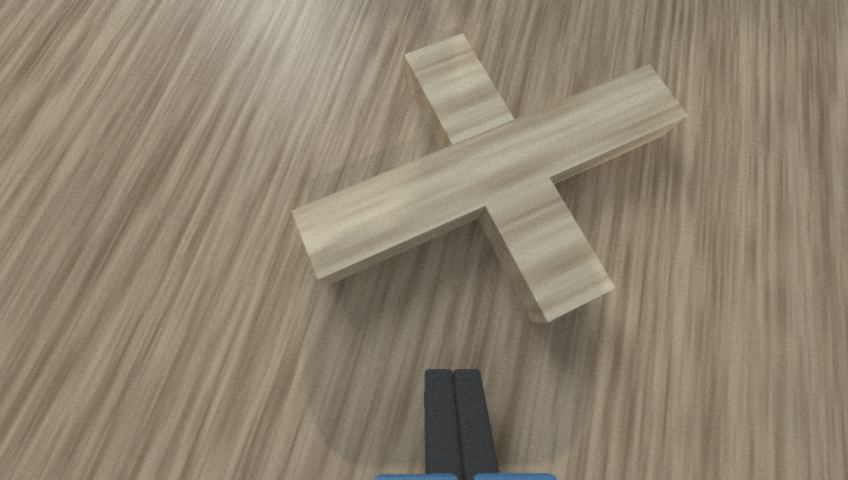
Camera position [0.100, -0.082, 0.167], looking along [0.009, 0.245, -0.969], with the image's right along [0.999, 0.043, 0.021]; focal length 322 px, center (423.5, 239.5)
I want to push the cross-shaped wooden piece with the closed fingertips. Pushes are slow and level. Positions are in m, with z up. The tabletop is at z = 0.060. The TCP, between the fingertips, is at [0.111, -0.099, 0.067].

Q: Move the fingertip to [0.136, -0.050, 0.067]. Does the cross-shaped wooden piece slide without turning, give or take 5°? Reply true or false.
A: false

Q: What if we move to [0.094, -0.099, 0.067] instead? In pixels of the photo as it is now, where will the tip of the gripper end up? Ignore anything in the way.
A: [395, 381]
